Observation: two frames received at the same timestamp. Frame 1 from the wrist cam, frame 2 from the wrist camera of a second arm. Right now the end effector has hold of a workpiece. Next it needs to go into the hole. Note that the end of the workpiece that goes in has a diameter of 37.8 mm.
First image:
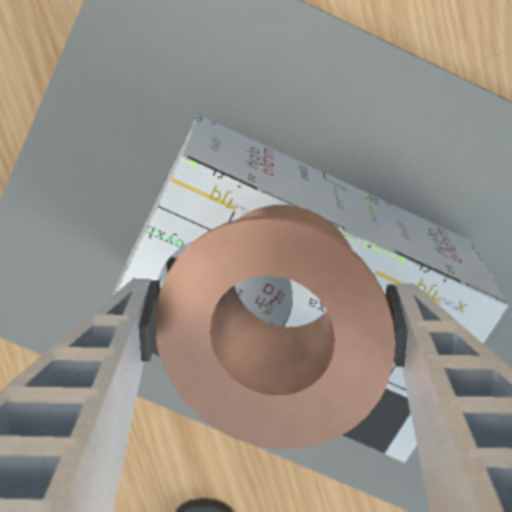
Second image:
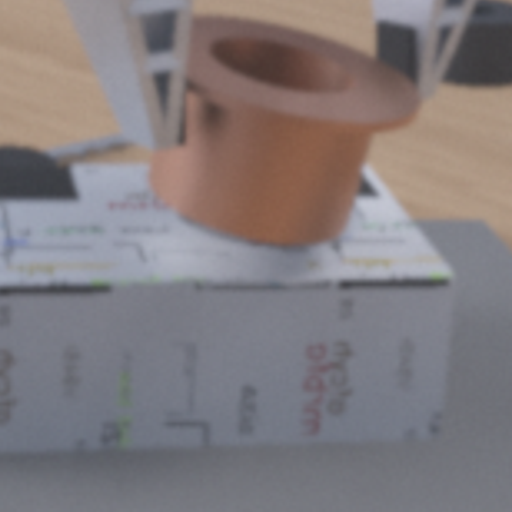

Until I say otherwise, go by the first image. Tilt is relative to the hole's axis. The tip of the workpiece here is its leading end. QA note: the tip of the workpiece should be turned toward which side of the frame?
Left
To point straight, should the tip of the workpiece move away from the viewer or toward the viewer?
toward
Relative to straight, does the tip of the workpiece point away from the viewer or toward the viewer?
away
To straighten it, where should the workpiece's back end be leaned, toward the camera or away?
It should be leaned away from the camera.
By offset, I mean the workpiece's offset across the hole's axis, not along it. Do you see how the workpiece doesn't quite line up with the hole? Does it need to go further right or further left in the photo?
It needs to go further left.
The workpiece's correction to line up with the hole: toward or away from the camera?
Away
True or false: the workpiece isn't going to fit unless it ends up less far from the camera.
False
